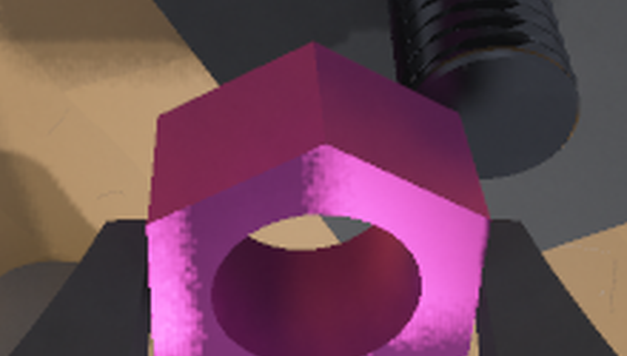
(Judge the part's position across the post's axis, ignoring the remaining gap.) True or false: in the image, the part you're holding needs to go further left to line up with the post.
False

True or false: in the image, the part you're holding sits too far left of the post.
True

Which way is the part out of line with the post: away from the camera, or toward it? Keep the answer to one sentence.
It is out of line away from the camera.

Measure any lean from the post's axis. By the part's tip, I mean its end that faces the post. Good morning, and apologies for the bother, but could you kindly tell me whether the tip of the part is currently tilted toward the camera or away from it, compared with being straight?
Away

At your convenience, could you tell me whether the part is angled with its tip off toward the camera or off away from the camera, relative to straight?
Away

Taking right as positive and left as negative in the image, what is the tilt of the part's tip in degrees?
-3.3°

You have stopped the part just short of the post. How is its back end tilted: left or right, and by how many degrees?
Right, 3.3°

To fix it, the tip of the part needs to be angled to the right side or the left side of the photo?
It needs to be angled to the right side.
